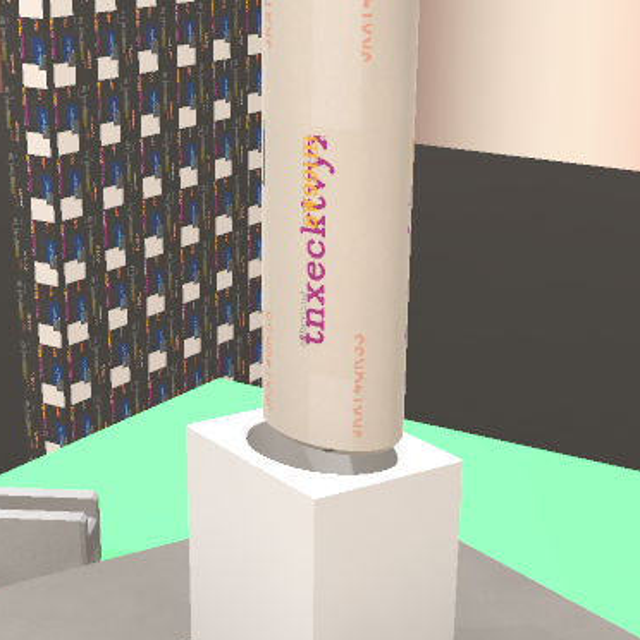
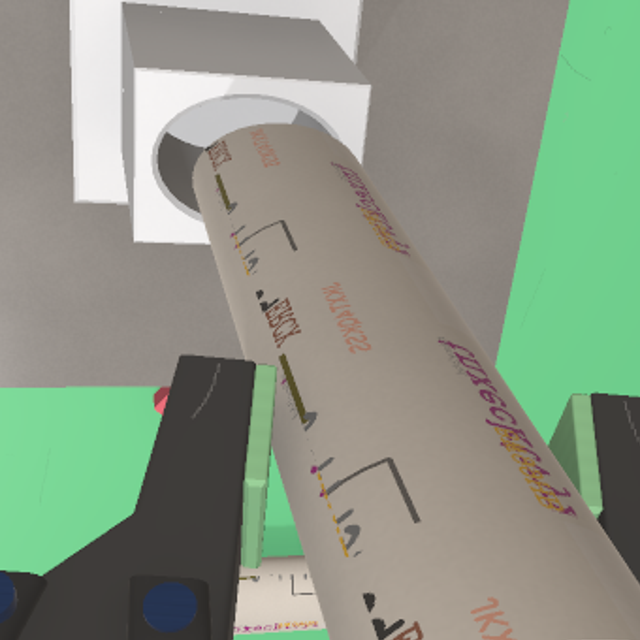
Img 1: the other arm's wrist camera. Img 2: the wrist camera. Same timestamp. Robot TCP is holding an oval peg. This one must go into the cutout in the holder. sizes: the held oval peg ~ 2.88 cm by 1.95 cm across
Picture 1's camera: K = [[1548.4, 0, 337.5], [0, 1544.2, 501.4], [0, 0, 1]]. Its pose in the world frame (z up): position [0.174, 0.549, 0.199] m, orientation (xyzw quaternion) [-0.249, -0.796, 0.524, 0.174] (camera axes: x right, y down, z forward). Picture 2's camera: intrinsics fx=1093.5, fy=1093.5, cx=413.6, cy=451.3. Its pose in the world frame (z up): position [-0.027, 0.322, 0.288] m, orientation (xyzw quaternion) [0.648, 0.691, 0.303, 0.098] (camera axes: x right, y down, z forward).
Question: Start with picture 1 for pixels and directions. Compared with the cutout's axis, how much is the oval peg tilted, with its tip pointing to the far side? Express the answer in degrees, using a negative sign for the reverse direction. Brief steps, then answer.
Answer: If it were straight, the oval peg would be seen about 70° from end-on
It's seen about 69° from end-on
Its back end leans 70 - 69 = 1° to the near side, so its tip points to the far side
Final answer: +1
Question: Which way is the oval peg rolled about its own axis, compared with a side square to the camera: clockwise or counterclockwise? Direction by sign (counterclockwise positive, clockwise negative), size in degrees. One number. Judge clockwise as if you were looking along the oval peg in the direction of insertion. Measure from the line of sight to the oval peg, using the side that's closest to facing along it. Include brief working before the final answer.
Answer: Across its tip, its midline runs from [288, 438] to [372, 418]
Square to the camera, that would run from [279, 427] to [383, 428]
So it's rolled about 36° counterclockwise
Final answer: +36
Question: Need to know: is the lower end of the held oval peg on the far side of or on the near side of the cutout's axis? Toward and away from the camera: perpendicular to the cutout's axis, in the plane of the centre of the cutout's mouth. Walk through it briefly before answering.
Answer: Picture 1: tip at [331, 428], cutout at [321, 440]
Picture 2: tip at [278, 178], cutout at [251, 165]
Let g be the gap along the axis, d the offset away from picture 1's camera, and s the offset to the right in picture 1
s ≈ 1.7 mm
In picture 1 it looks 2.1 mm out along the axis: 0.94 g + 0.35 d = 2.1
In picture 2 it looks 3.6 mm out along the axis: 0.35 g - 0.82 d - 0.46 s = 3.6
Solving: g = 3.6 mm, d = -3.8 mm
Final answer: Near side
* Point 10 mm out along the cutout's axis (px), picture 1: [321, 384]
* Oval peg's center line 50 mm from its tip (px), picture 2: [342, 313]
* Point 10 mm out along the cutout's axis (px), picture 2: [260, 186]
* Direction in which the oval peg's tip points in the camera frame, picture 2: [-0.27, -0.55, 0.79]
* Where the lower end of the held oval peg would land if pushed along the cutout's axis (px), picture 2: [274, 171]
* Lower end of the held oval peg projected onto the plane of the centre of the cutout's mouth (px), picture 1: [331, 448]
